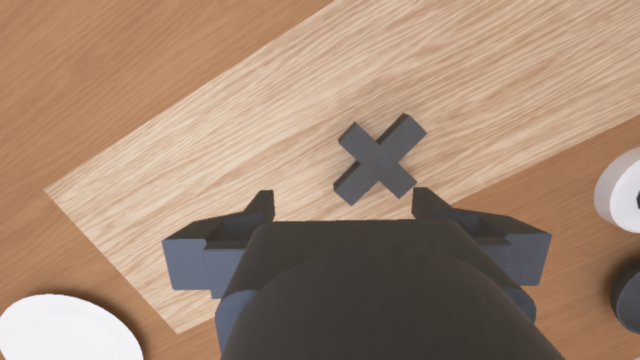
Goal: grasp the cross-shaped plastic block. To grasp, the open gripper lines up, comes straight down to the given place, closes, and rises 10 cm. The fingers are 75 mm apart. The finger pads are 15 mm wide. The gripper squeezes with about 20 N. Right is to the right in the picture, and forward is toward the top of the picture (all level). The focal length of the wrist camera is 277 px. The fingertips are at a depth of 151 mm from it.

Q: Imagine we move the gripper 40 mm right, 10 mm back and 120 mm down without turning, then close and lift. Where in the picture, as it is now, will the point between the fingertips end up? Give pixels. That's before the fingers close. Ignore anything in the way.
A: [375, 163]

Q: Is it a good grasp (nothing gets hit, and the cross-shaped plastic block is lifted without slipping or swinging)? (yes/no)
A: yes
